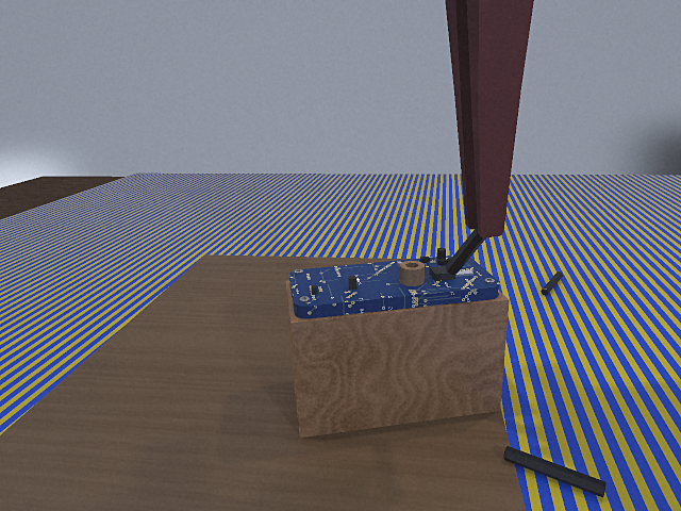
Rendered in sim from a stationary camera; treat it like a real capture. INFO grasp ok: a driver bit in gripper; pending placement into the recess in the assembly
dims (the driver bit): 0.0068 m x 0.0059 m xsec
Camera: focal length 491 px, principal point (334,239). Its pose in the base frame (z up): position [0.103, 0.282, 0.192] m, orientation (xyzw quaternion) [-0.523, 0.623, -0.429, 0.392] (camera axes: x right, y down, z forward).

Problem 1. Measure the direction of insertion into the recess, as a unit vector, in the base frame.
[0.00, 0.00, -1.00]
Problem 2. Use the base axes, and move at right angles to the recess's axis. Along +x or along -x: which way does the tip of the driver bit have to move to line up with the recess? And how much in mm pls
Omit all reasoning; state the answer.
15.2 mm +x
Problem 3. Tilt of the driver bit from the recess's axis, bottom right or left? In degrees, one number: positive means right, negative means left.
-27
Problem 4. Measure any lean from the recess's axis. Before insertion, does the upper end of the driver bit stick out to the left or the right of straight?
right
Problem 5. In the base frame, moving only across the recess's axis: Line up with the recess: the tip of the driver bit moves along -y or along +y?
+y
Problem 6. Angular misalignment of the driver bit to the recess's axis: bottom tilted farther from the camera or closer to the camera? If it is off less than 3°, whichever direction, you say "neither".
Farther
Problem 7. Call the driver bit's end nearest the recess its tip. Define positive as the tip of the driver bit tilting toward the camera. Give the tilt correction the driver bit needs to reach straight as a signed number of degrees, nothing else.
21
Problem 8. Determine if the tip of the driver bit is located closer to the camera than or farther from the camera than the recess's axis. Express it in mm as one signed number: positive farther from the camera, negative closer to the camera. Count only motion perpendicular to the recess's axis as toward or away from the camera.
-9.3
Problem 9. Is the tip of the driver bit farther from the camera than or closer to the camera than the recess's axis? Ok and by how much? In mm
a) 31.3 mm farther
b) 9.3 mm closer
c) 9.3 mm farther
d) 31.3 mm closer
b
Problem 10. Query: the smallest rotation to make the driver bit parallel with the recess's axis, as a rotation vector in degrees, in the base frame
[-20, 28, 0]
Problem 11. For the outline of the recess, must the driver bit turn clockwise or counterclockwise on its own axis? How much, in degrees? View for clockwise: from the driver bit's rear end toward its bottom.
Can't tell exactly from this view: probably between 10° clockwise and 26° counterclockwise. A closer look or another angle would help.
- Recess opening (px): (412,265)
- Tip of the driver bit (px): (450,270)
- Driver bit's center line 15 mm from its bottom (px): (466,250)
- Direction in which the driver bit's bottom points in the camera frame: [-0.36, 0.67, 0.65]
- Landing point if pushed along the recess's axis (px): (450,273)
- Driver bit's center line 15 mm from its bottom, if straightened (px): (451,242)
